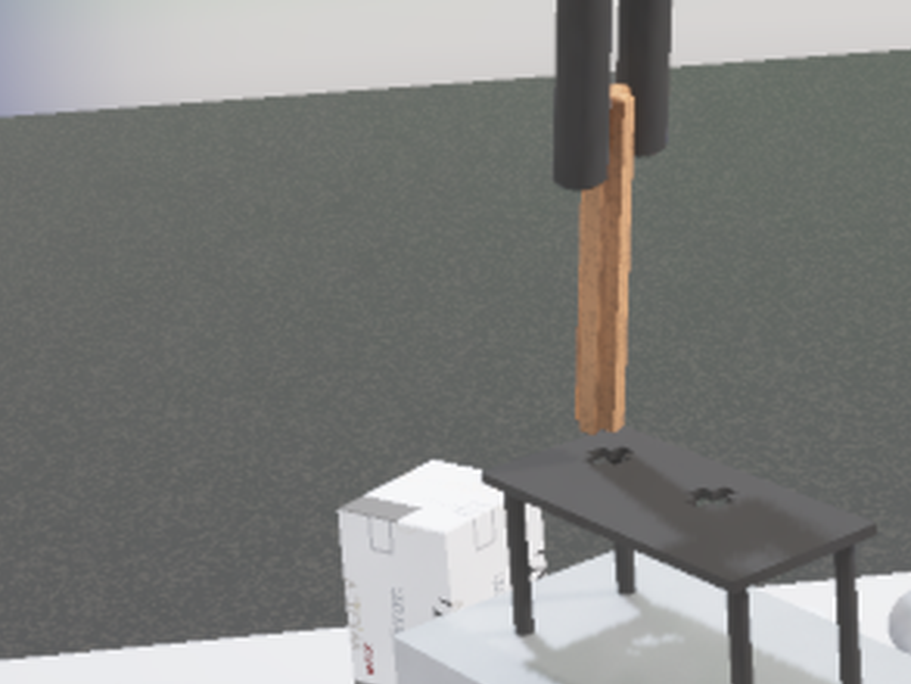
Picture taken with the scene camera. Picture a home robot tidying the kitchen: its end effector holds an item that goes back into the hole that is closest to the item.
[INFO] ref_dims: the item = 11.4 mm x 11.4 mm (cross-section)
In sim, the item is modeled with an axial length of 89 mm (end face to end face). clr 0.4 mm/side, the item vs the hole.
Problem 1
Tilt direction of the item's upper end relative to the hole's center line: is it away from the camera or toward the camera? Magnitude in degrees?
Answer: Toward, 12 degrees
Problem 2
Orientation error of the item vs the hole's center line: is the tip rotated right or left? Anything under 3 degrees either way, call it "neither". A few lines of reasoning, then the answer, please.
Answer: Tip at (599, 424)
50 mm back along its center line: (604, 242)
If it were straight, that would be at (585, 228)
The difference has a component of 18.5 px right
At about 4.19 px/mm, that's 18.5 / 4.19 = 4.4 mm
Its upper end leans asin(4.4 / 50) = 5° that way, so its tip points left
Answer: Left
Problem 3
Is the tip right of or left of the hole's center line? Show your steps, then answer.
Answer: Tip at (599, 424), hole at (608, 455)
Gap along the axis ≈ 7.2 mm
Pushed straight in, it lands at (601, 452)
Its miss has a component of 7.1 px left
Scale that way ≈ 4.1 px/mm
Offset = 7.1 / 4.1 = 1.7 mm
Answer: Left
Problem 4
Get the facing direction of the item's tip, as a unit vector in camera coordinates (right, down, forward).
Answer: [-0.06, 0.93, 0.36]
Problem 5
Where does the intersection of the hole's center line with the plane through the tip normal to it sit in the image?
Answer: (606, 427)
